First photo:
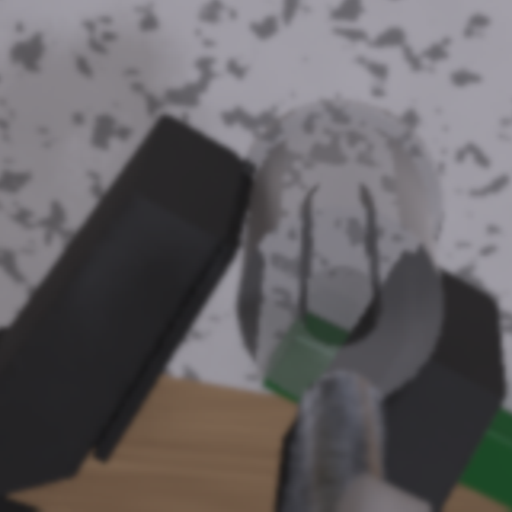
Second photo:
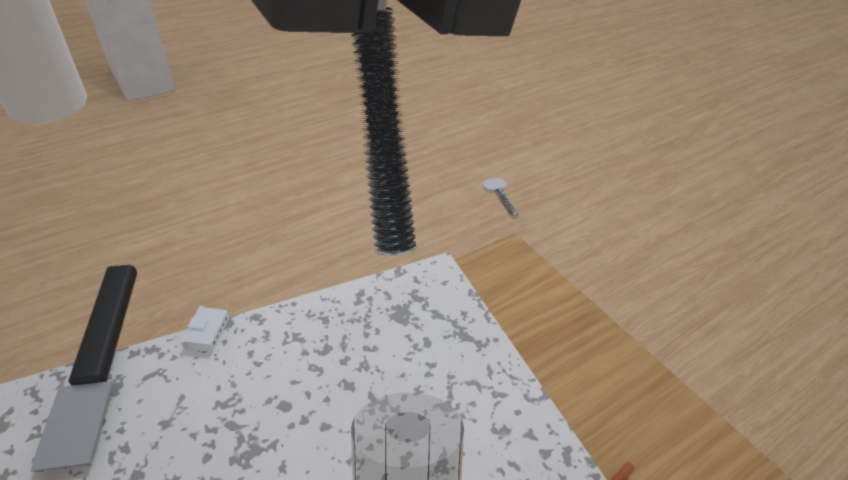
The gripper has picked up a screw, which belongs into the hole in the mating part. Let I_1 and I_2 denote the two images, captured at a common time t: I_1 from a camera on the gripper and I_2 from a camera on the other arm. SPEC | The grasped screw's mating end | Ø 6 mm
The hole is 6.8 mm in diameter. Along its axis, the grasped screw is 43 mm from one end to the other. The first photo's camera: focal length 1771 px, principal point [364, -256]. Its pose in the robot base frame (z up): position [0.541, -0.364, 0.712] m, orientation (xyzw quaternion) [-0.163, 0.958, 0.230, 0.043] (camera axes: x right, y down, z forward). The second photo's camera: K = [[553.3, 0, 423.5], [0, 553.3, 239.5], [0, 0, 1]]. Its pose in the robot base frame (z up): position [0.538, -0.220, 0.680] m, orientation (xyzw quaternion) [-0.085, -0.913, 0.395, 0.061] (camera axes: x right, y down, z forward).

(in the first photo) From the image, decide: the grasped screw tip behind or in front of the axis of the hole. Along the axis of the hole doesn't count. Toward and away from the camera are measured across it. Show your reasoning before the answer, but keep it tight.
The first photo: tip at [342, 415], hole at [340, 306]
The second photo: tip at [395, 250], hole at [407, 426]
Let g be the gap along the axis, d the offset away from the first photo's camera, and s the offset to the right in the first photo
s ≈ 0.0 mm
In the first photo it looks 6.8 mm out along the axis: 0.39 g + 0.92 d = 6.8
In the second photo it looks 22.8 mm out along the axis: 0.78 g - 0.54 d + 0.32 s = 22.8
Solving: g = 26.6 mm, d = -3.9 mm
Answer: in front
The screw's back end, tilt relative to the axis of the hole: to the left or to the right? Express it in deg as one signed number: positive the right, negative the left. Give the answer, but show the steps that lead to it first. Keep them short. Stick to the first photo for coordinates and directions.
Tip at [342, 415]
10 mm back along its center line: [336, 471]
If it were straight, that would be at [343, 494]
The difference has a component of 6.0 px to the left
At about 16.77 px/mm, that's 6.0 / 16.77 = 0.4 mm
Its back end leans asin(0.4 / 10) = 2° that way, so its tip points to the right
Answer: -2
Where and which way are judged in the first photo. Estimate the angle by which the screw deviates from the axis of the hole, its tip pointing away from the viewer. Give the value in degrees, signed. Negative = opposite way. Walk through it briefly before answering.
Tip at [342, 415]
10 mm back along its center line: [336, 471]
If it were straight, that would be at [343, 494]
The difference has a component of 22.4 px toward the viewer
At about 16.05 px/mm, that's 22.4 / 16.05 = 1.4 mm
Its back end leans asin(1.4 / 10) = 8° that way, so its tip points away from the viewer
Answer: 8
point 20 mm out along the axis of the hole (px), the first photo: [341, 424]
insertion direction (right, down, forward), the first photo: [-0.02, -0.09, 1.00]
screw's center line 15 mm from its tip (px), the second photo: [384, 139]
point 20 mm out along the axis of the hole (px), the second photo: [409, 304]
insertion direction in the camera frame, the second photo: [-0.02, 0.94, 0.34]
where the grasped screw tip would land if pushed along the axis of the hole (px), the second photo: [395, 412]
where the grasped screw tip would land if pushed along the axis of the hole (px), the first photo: [339, 260]
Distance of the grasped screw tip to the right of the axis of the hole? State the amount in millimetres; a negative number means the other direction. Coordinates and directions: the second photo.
-1.9
